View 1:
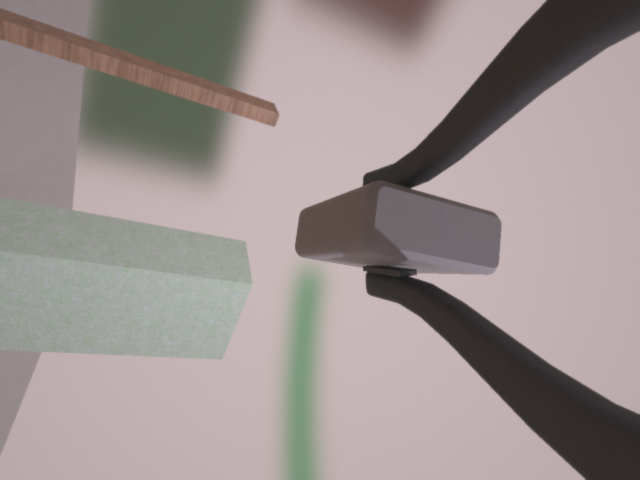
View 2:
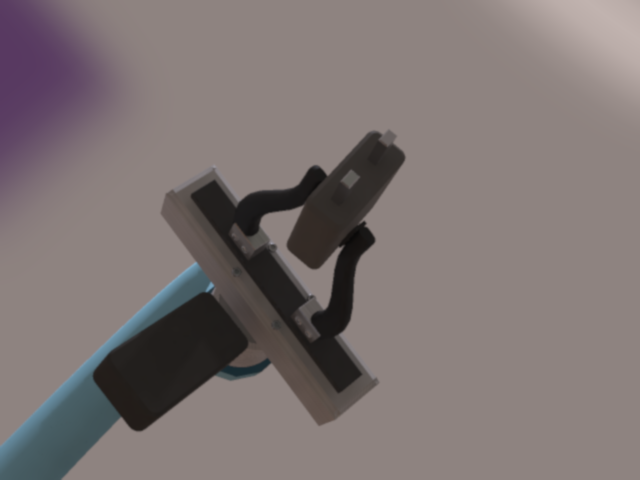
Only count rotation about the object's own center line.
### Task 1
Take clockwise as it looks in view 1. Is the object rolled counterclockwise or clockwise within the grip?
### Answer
clockwise
